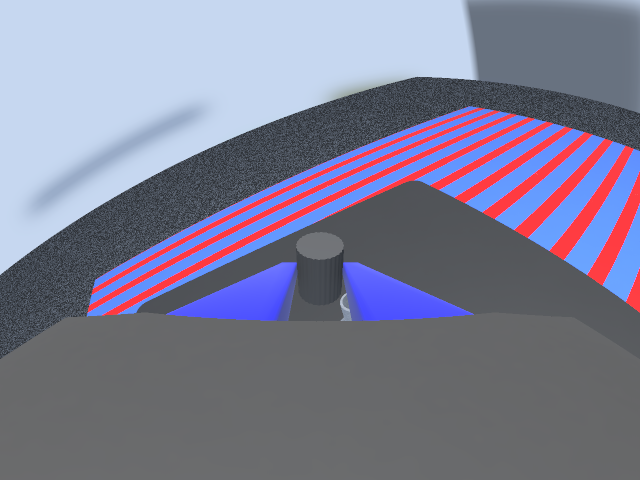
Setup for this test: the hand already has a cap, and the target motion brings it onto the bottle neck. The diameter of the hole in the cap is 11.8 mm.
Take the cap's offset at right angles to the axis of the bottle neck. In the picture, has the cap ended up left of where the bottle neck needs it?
Yes
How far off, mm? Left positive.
11 mm
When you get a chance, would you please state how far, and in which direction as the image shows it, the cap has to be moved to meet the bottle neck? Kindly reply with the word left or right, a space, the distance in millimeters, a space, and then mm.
right 11 mm
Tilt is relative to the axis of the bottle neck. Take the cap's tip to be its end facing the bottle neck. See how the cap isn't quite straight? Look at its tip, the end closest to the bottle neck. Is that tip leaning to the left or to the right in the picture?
Left
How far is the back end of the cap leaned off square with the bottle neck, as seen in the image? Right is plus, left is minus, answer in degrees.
14.2°
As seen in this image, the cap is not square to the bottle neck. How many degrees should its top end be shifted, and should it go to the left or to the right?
14.2 degrees, to the left
